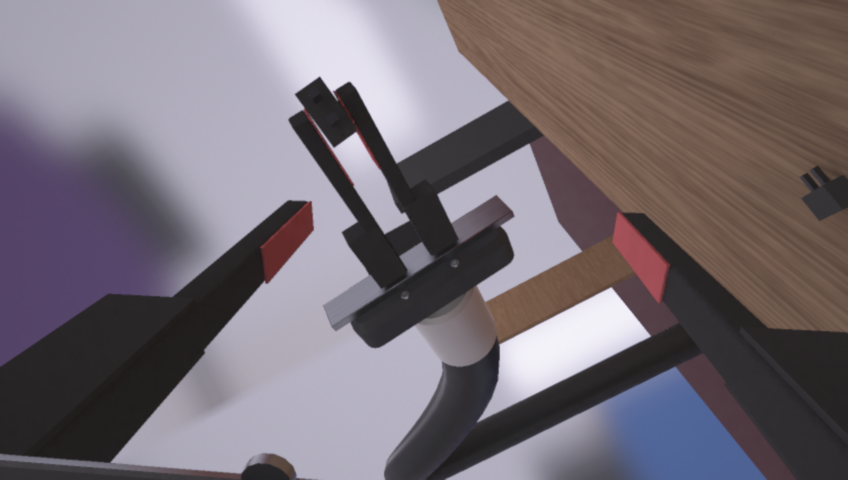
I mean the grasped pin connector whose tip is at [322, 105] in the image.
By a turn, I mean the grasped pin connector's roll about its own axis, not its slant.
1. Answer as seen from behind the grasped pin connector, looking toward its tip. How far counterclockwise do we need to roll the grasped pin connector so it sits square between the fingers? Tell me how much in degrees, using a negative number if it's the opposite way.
3.8

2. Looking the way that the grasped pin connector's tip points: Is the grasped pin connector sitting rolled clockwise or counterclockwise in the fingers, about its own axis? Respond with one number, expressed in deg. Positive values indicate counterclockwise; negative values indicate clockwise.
-3.8
